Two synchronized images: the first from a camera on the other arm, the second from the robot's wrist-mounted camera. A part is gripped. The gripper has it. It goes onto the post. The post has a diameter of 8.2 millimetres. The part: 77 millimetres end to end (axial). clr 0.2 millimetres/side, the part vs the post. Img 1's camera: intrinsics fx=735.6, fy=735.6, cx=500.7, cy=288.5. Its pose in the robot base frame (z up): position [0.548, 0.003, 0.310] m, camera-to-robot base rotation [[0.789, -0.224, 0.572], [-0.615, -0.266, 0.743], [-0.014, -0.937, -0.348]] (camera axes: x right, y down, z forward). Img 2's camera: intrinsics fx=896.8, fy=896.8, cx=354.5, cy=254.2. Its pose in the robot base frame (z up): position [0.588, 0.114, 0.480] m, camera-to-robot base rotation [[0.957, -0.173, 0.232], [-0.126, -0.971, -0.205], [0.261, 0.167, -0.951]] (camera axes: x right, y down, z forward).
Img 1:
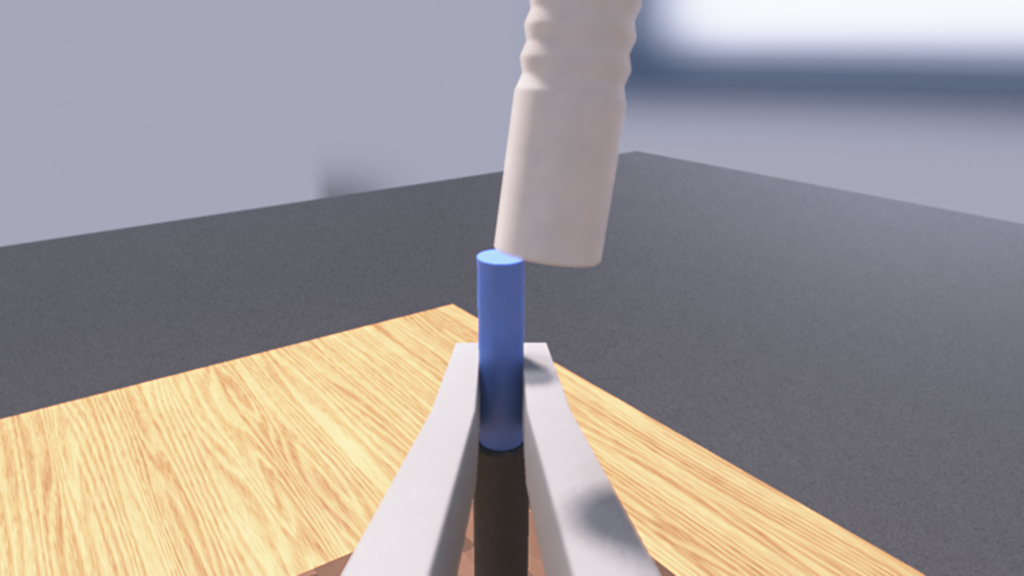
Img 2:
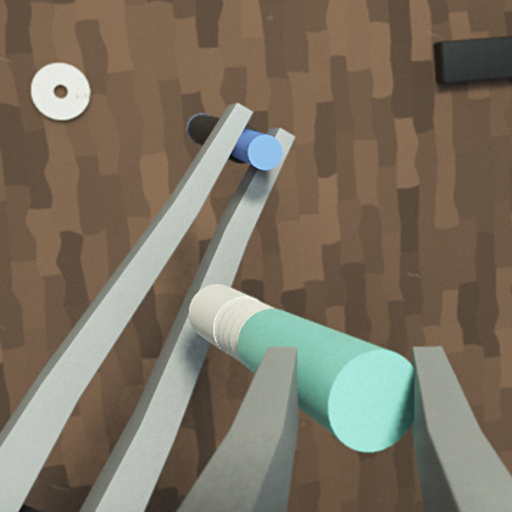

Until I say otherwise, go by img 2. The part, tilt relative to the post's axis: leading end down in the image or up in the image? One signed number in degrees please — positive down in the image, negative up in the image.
3

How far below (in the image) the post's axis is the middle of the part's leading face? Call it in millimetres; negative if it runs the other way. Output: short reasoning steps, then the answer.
Leading end at (215, 311), post at (265, 152)
Gap along the axis ≈ 12.0 mm
Pushed straight on, it lands at (209, 299)
Its miss has a component of 145.0 px down in the image
Scale that way ≈ 4.22 px/mm
Offset = 145.0 / 4.22 = 34.4 mm
=> 34.4

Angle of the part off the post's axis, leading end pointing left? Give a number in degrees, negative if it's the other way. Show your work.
Leading end at (215, 311)
50 mm back along its center line: (302, 360)
If it were straight, that would be at (252, 380)
The difference has a component of 52.0 px right
At about 5.74 px/mm, that's 52.0 / 5.74 = 9.1 mm
Its rear end leans asin(9.1 / 50) = 10° that way, so its leading end points left
=> 10
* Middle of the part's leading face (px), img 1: (547, 255)
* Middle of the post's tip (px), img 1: (501, 256)
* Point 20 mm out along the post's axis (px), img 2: (282, 158)
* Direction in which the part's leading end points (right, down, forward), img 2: [-0.44, -0.11, 0.89]
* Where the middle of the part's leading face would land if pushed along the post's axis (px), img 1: (545, 348)
